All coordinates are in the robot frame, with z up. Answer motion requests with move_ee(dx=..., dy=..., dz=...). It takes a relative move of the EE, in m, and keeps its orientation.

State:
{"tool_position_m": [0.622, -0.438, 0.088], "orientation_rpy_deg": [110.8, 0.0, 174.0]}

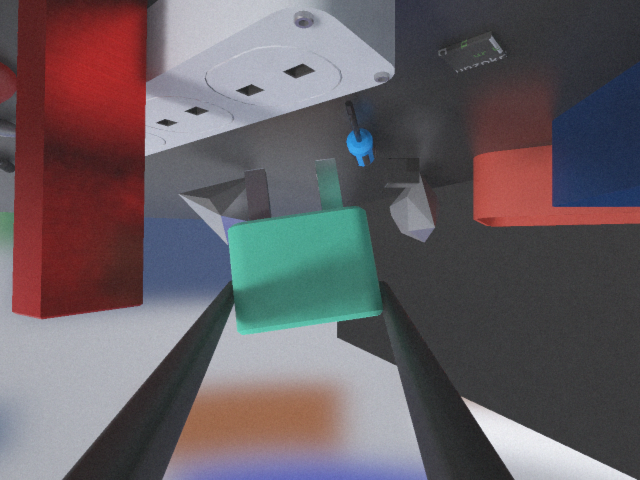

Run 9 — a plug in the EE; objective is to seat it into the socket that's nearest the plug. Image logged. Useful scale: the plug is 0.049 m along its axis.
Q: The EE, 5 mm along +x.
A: move_ee(dx=0.005, dy=0.000, dz=0.000)
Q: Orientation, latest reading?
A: [110.8, 0.0, 174.0]
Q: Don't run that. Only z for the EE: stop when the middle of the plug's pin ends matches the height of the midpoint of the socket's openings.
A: move_ee(dx=0.000, dy=0.000, dz=-0.027)
